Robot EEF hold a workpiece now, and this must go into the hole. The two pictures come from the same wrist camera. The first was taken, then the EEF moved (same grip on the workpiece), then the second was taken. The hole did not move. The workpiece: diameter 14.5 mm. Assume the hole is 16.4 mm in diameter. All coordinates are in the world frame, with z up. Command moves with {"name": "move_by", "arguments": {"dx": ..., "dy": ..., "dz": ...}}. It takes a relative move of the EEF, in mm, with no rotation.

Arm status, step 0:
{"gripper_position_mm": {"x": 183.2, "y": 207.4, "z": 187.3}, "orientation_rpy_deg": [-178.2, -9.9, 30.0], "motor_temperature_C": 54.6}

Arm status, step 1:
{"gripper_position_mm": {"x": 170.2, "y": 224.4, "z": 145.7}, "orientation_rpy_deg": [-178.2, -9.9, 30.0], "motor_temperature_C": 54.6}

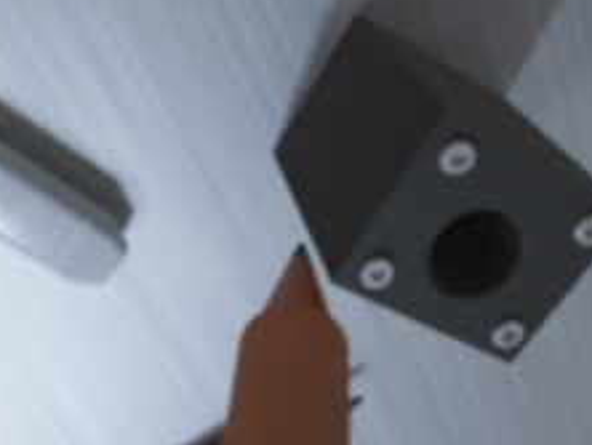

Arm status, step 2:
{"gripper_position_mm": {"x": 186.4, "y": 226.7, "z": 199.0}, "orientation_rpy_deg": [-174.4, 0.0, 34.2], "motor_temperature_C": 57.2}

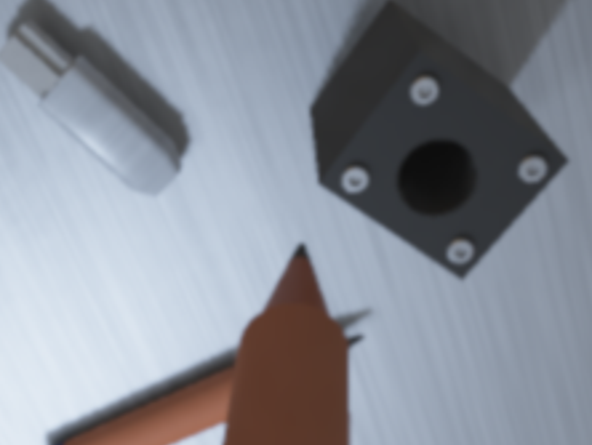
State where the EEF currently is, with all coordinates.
{"x": 186.4, "y": 226.7, "z": 199.0}
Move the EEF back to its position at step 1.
{"name": "move_by", "arguments": {"dx": -16.2, "dy": -2.3, "dz": -53.3}}
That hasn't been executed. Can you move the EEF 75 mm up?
{"name": "move_by", "arguments": {"dx": 0.0, "dy": 0.0, "dz": 75.0}}
